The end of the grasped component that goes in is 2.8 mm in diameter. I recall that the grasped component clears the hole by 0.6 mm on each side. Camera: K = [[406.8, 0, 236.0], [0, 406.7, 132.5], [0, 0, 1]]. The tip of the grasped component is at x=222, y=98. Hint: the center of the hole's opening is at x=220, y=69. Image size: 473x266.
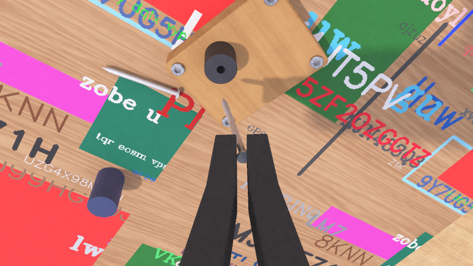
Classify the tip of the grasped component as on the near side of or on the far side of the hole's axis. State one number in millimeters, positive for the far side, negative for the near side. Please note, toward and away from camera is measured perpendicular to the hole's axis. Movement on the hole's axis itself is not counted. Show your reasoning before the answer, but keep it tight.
Leading end at x=222, y=98, hole at x=220, y=69
Gap along the axis ≈ 6.2 mm
Pushed straight in, it lands at x=222, y=92
Its miss has a component of 22.5 px to the far side
Scale that way ≈ 1.84 px/mm
Offset = 22.5 / 1.84 = 12.2 mm
=> 12.2
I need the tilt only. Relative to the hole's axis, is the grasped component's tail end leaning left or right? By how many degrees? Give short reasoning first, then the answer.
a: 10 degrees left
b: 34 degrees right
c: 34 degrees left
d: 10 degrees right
Leading end at x=222, y=98
30 mm back along its center line: x=237, y=137
If it were straight, that would be at x=224, y=135
The difference has a component of 12.7 px right
At about 2.38 px/mm, that's 12.7 / 2.38 = 5.3 mm
Its tail end leans asin(5.3 / 30) = 10° that way, so its leading end points left
=> d
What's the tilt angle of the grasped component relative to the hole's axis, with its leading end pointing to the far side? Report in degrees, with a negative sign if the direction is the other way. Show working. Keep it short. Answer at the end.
If it were straight, the grasped component would be seen about 31° from end-on
It's seen about 35° from end-on
Its tail end leans 35 - 31 = 4° to the far side, so its leading end points to the near side
=> -4
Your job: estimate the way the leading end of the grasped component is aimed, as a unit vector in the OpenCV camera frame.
[-0.23, -0.61, 0.76]
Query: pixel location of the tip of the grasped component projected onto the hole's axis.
x=221, y=75
